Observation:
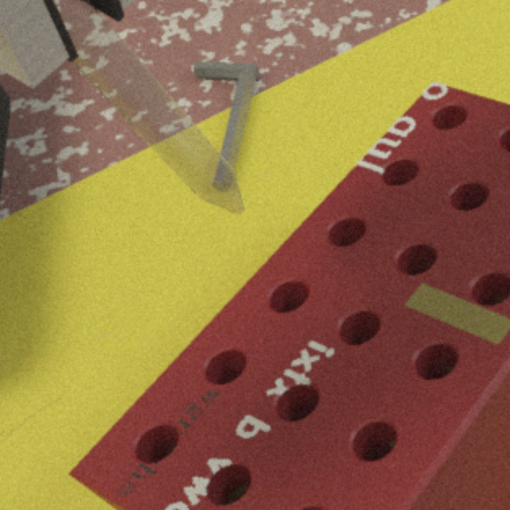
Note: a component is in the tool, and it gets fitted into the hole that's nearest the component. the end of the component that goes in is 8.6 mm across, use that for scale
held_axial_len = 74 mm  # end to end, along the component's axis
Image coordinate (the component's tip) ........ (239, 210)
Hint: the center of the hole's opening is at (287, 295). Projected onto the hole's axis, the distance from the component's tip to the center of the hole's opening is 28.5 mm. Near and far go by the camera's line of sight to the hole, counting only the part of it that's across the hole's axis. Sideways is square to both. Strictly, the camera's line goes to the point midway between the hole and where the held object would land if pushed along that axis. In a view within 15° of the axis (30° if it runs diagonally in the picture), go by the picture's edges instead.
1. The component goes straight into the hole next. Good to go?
No. Swing the component's back end 7° to the right and 6° toward the viewer, pivoting on its tip. Move the component 1.6 mm to the left and 3.0 mm away from the viewer. Then slide it straight in.

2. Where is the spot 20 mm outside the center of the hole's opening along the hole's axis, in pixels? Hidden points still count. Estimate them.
(246, 235)

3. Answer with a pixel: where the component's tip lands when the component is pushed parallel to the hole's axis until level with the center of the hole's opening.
(299, 299)

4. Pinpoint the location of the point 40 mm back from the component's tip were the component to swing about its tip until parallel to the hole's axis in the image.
(124, 38)

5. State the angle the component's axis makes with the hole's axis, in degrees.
9°
